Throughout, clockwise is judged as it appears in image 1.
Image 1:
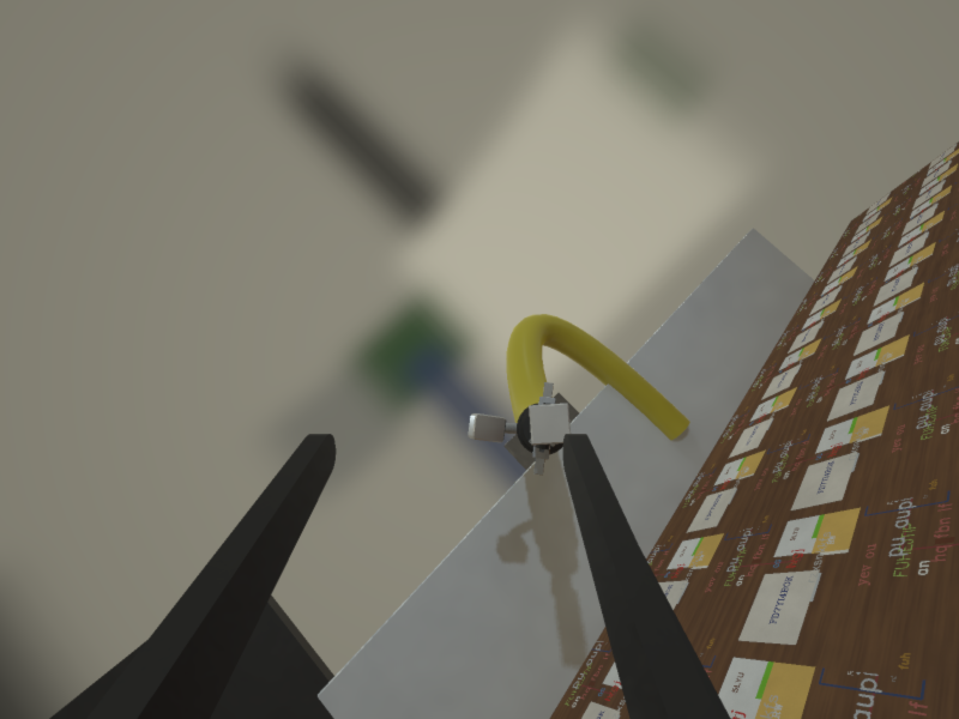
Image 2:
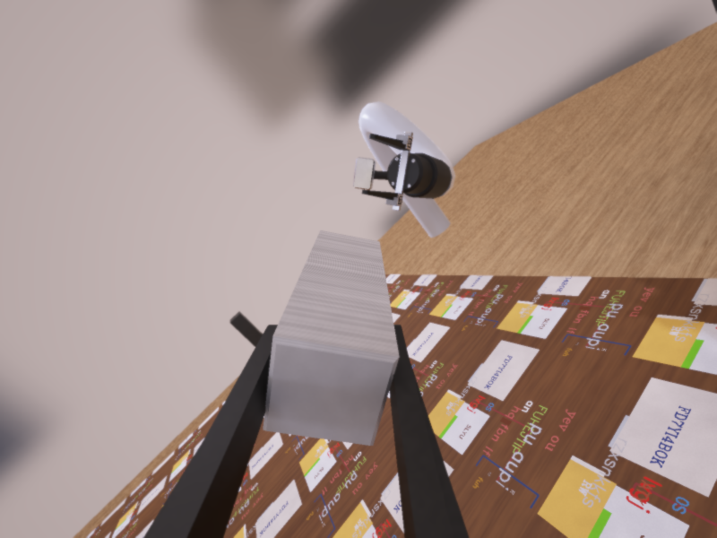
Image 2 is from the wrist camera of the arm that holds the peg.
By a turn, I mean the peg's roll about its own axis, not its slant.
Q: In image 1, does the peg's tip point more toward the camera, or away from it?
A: toward
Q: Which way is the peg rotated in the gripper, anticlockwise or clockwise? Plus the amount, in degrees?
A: anticlockwise, 11.2°
